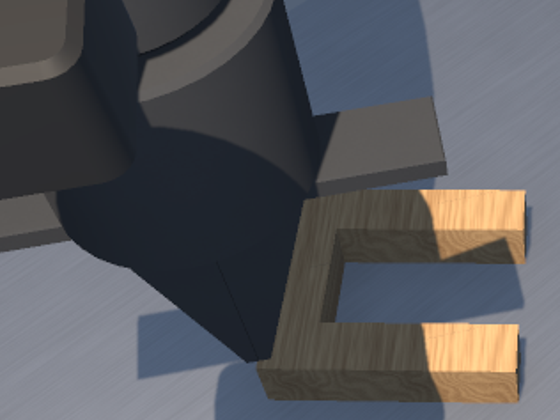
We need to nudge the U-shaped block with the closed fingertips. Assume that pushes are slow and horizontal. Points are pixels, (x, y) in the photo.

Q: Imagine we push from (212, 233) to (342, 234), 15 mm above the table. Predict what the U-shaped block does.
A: It slides, and turns clockwise by about 15° (seen from above).

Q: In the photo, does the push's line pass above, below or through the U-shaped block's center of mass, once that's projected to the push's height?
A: Above it

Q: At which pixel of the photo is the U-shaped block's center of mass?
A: (383, 291)
